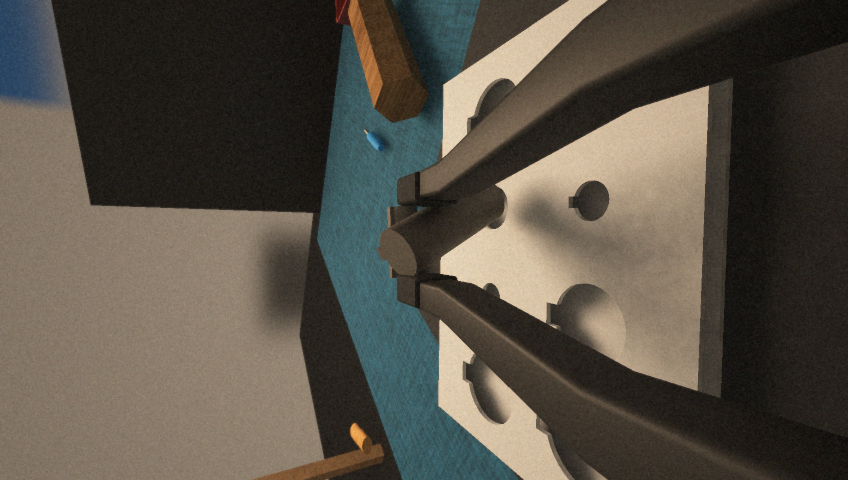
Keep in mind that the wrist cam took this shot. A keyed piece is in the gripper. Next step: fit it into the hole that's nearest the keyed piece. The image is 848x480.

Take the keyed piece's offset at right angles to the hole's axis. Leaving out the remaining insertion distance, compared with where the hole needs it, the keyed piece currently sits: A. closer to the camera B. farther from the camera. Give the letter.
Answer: A
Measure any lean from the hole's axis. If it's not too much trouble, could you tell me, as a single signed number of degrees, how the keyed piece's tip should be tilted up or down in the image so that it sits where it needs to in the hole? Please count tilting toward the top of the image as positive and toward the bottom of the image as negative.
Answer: -24°
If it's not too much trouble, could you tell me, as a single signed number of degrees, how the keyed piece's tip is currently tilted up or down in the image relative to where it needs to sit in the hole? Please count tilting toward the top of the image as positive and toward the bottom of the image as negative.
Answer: +24°
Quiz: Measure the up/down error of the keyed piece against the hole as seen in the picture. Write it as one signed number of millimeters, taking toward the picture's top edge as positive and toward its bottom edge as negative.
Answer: +3.3 mm
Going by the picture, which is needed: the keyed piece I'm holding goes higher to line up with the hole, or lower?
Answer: lower
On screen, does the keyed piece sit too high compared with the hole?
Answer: Yes
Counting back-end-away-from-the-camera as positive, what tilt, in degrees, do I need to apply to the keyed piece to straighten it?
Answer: 14 degrees
